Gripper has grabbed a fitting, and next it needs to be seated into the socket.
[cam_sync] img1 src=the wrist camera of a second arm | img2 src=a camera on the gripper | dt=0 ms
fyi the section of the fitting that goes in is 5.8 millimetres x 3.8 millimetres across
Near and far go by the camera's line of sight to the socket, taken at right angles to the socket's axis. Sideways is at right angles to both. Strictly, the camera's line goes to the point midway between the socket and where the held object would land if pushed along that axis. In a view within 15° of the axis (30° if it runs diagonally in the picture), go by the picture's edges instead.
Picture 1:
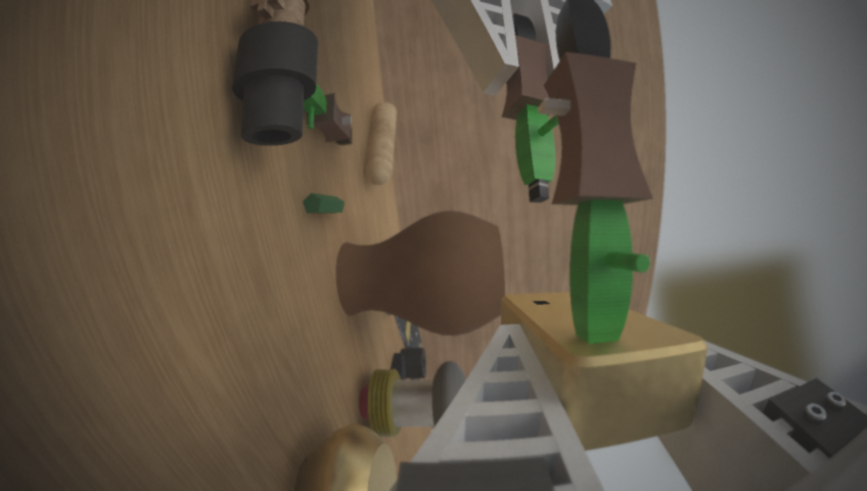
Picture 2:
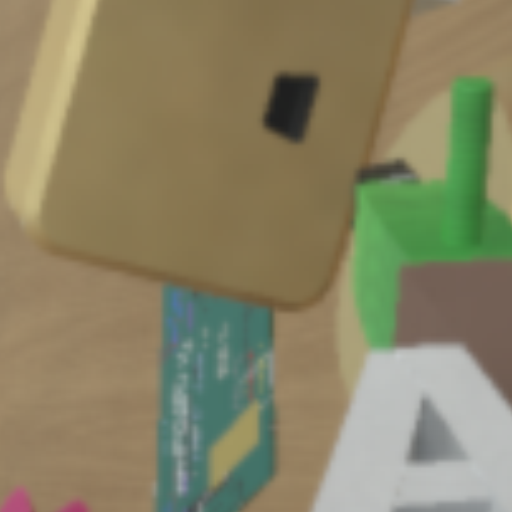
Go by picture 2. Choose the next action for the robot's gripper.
Tilt the fitting's back end 10 degrees up in the image, pivoting on its tip. Twist it 16 degrees clockwise, as seen from its back end. Shift the fitting 3.2 mm up in the image. Then guide it straight in.
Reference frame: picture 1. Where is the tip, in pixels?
[539, 200]
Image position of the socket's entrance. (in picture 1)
[541, 302]
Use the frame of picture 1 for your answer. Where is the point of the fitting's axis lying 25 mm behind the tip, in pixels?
[531, 120]
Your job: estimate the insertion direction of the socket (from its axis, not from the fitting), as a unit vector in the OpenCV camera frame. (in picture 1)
[0.01, 1.00, 0.02]
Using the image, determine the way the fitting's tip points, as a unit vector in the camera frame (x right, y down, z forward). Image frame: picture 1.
[0.00, 0.99, -0.16]
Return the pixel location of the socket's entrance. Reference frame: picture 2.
[290, 105]
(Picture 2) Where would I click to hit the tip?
[377, 197]
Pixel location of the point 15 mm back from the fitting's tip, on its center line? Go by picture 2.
[437, 280]
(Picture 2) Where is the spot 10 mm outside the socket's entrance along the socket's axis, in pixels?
[323, 121]
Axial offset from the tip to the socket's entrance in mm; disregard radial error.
27.9 mm
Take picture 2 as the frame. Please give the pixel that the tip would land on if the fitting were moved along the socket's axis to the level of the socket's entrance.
[275, 140]
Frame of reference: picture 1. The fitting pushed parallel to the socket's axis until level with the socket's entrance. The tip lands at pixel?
[539, 300]
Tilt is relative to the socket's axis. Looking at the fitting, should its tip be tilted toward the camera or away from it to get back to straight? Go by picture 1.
away
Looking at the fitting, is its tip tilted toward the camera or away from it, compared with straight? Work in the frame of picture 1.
toward
